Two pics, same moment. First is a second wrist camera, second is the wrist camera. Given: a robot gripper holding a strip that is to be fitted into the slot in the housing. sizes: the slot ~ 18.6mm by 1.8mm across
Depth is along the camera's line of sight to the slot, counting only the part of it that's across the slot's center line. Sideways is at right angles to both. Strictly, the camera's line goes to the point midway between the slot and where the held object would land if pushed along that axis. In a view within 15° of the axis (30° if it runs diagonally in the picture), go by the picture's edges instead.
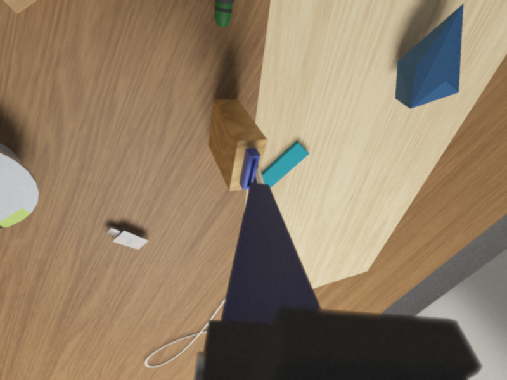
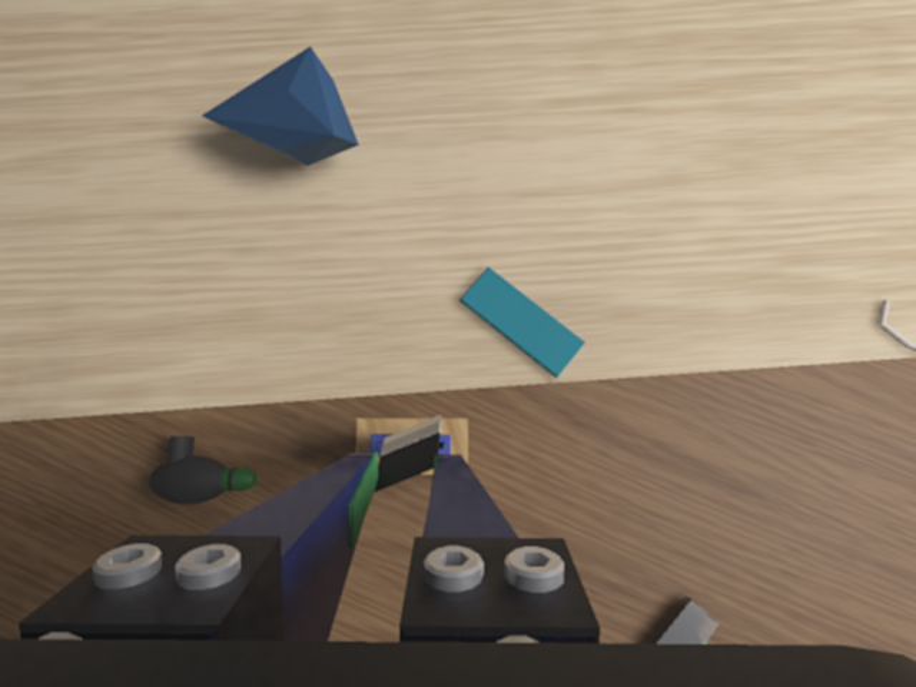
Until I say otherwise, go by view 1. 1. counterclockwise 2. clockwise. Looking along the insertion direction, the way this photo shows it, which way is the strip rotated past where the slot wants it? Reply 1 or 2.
1
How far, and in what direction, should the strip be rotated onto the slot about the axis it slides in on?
25 degrees clockwise
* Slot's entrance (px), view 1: [251, 173]
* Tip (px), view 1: [262, 178]
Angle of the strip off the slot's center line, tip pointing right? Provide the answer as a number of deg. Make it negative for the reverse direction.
25
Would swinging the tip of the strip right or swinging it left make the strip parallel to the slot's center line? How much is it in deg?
Left, 25°
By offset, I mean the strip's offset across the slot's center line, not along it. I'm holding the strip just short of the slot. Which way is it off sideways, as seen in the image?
Right.
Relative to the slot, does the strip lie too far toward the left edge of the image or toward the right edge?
It lies too far toward the right edge.
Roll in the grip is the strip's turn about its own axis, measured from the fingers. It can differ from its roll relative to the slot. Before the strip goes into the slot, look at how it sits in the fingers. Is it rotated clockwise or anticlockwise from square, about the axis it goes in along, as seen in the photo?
It's rotated anticlockwise from square.
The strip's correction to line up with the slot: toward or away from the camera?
Toward
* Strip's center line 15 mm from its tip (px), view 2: [408, 453]
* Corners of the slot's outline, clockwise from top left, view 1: [253, 159], [256, 158], [250, 186], [247, 186]
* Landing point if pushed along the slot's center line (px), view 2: [414, 428]
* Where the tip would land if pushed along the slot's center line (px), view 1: [259, 173]
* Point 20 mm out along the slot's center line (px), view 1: [266, 198]
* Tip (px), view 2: [413, 427]
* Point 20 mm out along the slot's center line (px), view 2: [404, 441]
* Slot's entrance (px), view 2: [410, 445]
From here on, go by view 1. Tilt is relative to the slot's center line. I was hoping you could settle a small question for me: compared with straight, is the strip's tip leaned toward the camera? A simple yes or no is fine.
No
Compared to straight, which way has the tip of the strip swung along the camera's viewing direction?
Away from the camera
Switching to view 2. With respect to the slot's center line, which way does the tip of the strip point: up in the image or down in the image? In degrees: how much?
Up, 31°
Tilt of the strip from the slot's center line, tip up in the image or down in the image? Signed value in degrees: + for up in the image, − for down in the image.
31
